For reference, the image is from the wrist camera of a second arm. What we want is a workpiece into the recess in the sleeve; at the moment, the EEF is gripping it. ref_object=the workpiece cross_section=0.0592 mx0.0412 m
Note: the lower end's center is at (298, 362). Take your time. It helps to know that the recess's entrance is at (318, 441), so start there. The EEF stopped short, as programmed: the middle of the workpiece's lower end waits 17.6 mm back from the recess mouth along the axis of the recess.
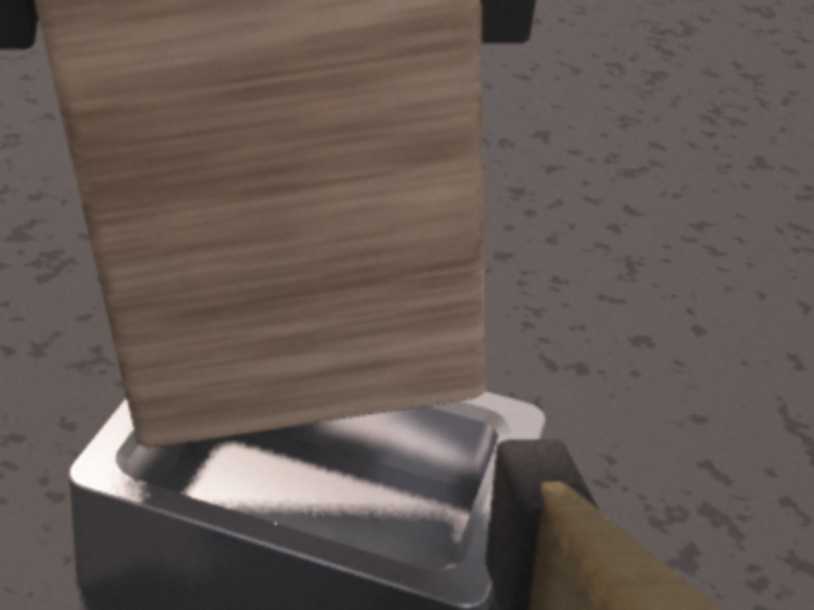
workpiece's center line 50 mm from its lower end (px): (264, 84)
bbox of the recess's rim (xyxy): [117, 338, 504, 568]
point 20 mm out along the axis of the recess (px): (328, 355)
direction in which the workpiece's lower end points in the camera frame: [0.12, 0.80, 0.59]
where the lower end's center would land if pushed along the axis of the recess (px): (291, 437)
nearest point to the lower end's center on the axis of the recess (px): (327, 366)
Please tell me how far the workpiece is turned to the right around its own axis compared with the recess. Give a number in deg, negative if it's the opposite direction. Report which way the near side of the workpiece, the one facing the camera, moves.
26
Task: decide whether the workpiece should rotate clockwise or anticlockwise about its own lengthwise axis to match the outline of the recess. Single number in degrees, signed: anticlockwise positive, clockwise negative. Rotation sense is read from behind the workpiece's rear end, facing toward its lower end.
-26
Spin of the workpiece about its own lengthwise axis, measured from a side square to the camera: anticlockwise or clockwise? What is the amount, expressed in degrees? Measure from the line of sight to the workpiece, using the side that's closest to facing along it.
anticlockwise, 3°
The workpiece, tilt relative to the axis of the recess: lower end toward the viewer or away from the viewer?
toward
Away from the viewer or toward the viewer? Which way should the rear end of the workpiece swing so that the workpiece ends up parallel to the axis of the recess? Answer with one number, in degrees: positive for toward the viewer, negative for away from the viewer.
5
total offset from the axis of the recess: 5 mm
